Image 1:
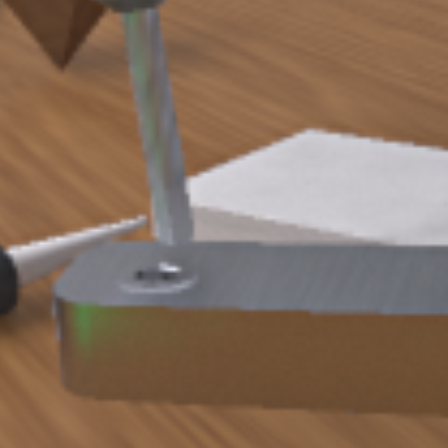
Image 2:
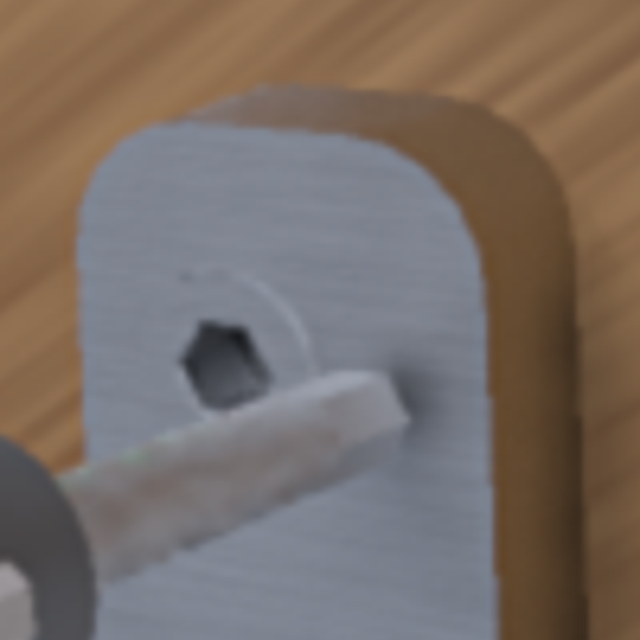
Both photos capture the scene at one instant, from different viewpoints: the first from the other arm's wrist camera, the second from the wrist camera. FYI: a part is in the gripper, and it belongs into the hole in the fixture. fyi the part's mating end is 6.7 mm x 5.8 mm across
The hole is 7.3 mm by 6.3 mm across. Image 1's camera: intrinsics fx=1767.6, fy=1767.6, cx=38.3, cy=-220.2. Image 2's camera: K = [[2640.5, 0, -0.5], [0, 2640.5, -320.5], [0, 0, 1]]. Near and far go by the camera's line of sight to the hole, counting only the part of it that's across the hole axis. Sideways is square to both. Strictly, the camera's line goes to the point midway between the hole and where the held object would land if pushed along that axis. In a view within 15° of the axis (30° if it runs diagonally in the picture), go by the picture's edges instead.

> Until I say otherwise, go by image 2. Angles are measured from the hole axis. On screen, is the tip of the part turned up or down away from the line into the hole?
down
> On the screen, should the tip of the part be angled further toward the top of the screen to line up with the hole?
Yes
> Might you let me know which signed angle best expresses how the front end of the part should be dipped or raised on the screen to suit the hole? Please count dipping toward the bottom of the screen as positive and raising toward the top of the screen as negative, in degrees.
-5°
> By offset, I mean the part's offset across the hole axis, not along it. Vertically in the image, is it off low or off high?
Low
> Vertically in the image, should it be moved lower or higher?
Higher
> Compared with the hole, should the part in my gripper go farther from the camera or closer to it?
It should go farther from the camera.
